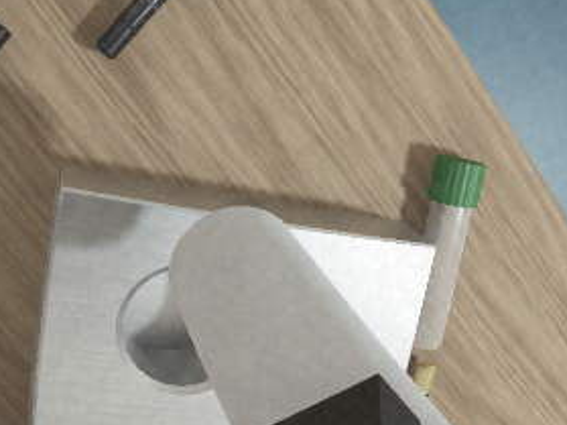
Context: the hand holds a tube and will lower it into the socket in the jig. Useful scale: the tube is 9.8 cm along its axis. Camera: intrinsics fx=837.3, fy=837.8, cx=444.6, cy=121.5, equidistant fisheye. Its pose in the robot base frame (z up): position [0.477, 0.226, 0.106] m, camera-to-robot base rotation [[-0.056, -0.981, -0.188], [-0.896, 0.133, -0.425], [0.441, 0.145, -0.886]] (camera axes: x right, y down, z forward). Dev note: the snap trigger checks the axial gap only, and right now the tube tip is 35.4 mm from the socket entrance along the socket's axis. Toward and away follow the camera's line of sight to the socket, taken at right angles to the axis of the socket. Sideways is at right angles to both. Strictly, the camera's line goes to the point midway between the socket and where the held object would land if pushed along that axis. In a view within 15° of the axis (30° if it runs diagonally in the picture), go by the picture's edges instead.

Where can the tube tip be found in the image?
(235, 269)

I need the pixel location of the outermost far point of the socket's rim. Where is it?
(214, 381)

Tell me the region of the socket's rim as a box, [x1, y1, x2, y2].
[122, 270, 247, 389]

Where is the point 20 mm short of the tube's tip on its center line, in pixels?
(265, 319)

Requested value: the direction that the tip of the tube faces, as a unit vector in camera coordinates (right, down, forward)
[-0.47, -0.29, 0.83]

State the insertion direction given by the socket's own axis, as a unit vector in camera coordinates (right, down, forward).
[-0.44, -0.14, 0.89]

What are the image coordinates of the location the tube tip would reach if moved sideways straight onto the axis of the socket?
(214, 396)

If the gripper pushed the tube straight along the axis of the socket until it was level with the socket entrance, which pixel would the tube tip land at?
(203, 222)

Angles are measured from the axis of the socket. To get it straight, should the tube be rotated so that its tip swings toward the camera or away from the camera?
Away from the camera

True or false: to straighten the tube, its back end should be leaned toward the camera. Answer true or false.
true

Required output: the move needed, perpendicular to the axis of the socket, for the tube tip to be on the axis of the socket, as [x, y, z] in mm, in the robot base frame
[-26.2, 8.1, 0.0]

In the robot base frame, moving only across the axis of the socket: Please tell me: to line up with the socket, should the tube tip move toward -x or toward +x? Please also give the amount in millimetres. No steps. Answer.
26.2 mm -x

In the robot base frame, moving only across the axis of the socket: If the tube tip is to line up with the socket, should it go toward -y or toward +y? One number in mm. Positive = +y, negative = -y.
8.1

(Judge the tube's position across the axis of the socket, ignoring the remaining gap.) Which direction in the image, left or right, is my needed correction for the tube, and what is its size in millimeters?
Left, 15.9 mm

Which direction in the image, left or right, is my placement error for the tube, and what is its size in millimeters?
Right, 15.9 mm

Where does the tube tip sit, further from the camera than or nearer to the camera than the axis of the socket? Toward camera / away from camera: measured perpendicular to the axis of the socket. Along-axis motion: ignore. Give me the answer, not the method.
Nearer

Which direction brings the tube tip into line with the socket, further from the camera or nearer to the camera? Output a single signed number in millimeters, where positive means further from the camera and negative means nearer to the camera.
22.4

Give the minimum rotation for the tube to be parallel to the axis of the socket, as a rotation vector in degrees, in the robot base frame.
[-2, 9, 0]
